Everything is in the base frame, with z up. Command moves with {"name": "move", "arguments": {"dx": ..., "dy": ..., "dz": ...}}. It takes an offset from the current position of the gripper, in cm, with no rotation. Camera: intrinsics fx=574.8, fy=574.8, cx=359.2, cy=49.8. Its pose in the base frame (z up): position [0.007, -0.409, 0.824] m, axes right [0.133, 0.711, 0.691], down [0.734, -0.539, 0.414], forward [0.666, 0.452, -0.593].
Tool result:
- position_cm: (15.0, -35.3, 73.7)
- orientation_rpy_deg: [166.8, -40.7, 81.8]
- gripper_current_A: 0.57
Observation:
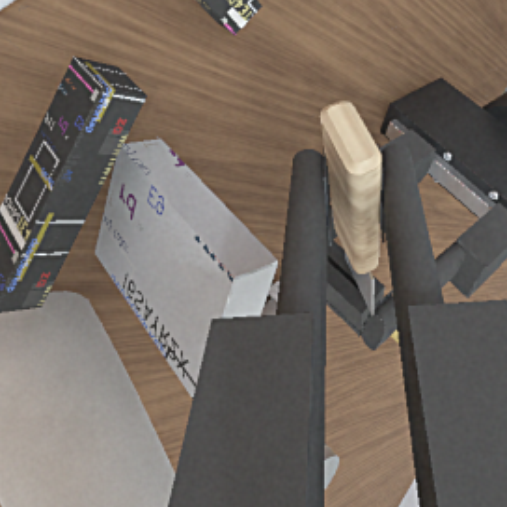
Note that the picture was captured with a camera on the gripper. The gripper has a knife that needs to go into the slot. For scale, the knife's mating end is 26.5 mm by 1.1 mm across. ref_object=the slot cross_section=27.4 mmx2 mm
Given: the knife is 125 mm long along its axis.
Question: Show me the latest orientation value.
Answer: [166.8, -40.7, 81.8]

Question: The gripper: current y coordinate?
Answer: -35.3

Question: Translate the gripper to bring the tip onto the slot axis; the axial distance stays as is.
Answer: {"name": "move", "arguments": {"dx": -0.3, "dy": -0.1, "dz": -1.2}}
